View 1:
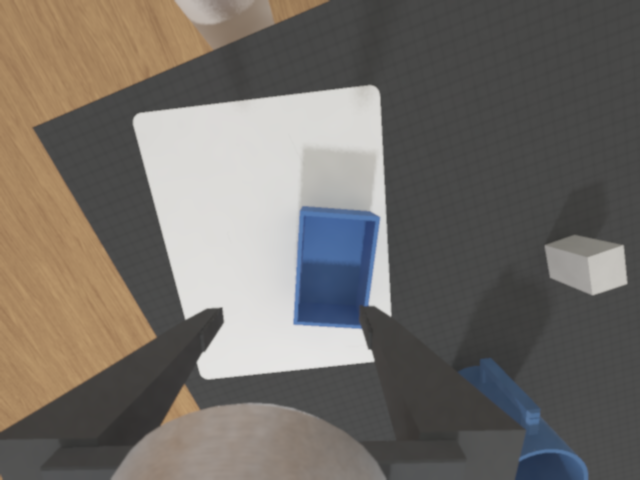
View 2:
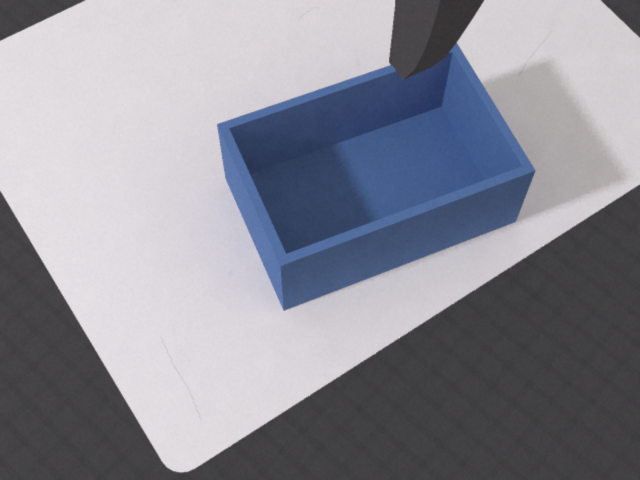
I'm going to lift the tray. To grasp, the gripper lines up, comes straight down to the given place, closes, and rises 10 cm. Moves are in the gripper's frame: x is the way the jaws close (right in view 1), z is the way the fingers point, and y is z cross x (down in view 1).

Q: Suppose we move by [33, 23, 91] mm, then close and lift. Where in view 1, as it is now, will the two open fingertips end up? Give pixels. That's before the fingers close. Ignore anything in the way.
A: [290, 287] and [375, 286]

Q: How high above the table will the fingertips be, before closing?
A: 25 mm

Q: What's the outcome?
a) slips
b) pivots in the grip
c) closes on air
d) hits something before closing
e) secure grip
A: e

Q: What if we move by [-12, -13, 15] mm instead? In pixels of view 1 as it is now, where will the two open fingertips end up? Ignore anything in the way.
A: [212, 287] and [338, 285]

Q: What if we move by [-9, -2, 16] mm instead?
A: [219, 299] and [343, 298]
